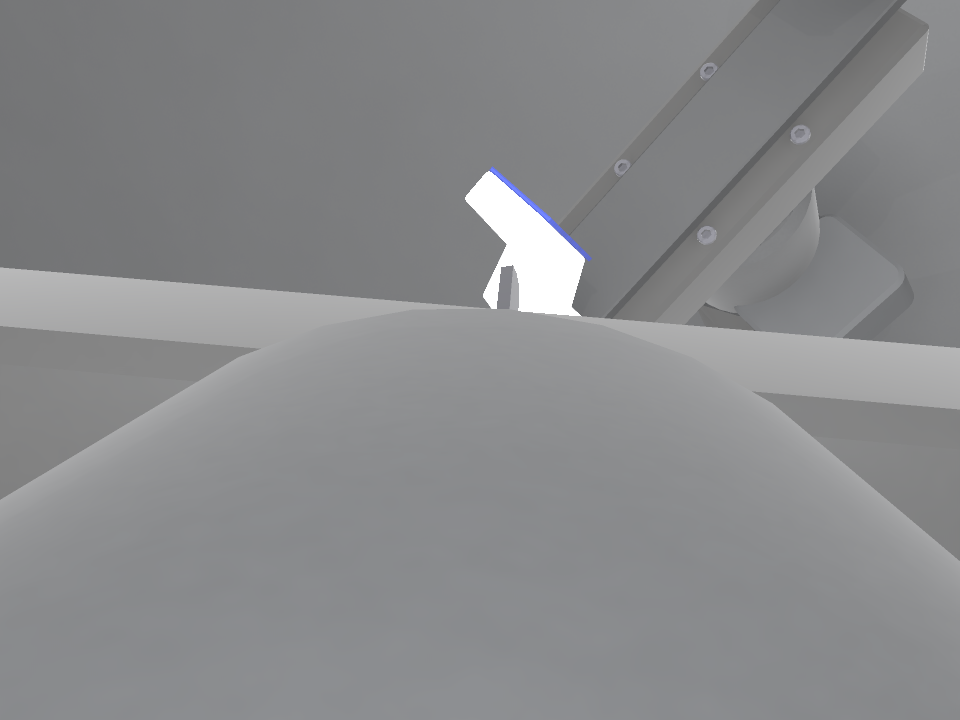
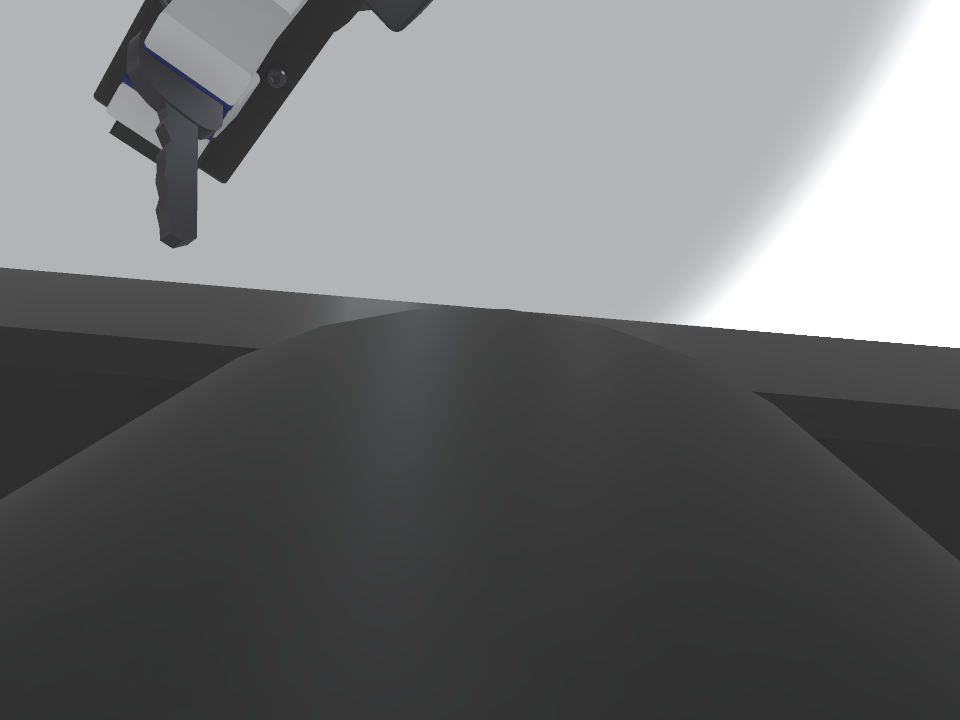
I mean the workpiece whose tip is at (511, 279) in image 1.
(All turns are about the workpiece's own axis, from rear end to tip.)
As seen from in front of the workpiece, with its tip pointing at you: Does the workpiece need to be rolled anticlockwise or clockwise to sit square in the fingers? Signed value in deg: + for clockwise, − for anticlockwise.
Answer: -16
